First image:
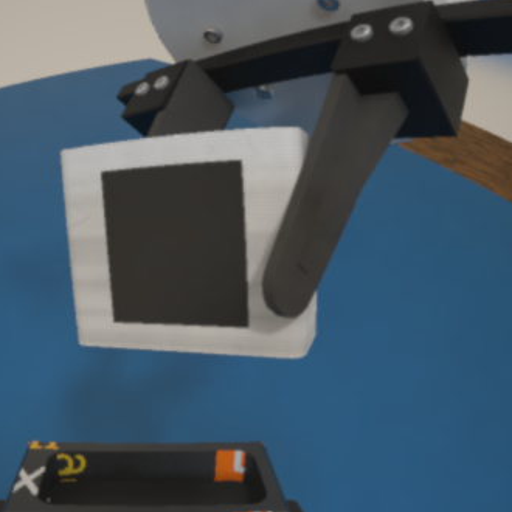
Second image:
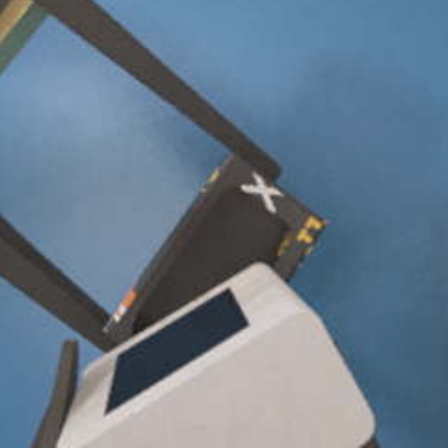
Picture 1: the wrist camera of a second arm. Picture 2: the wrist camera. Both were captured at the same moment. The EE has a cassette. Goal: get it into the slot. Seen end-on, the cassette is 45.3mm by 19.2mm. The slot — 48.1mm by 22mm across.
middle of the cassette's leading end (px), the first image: (196, 337)
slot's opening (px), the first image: (152, 476)
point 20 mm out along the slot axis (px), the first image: (152, 392)
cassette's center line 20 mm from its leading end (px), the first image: (191, 236)
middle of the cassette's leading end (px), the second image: (196, 358)
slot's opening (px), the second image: (212, 280)
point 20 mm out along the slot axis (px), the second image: (212, 301)
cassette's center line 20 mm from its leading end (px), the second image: (202, 397)
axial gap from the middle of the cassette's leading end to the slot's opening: 31 mm
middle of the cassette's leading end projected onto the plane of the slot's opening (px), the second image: (198, 313)
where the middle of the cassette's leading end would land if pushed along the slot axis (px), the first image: (191, 471)
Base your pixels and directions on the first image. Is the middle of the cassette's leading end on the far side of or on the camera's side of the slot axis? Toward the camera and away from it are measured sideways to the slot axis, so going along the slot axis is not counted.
far side
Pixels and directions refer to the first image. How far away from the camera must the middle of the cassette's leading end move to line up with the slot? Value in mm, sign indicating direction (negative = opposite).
-2
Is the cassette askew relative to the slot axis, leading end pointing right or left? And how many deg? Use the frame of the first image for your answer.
4° right
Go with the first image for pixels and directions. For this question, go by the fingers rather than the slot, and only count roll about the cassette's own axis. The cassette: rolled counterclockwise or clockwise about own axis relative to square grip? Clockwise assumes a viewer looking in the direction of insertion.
counterclockwise
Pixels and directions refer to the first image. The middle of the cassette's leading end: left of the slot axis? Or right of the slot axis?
right
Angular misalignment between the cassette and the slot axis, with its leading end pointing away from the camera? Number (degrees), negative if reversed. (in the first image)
-3
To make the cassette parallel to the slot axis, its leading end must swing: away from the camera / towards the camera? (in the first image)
away
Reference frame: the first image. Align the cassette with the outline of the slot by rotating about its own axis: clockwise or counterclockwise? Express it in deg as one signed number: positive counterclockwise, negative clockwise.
+25
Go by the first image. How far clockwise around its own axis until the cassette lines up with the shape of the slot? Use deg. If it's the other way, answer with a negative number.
-25
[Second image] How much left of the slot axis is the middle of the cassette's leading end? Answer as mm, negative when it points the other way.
+4
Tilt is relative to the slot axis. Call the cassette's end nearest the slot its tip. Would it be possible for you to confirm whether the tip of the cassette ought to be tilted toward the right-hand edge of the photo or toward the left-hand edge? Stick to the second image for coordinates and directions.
It ought to be tilted toward the right-hand edge.
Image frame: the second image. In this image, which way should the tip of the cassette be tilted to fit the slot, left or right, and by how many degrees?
Right, 5 degrees
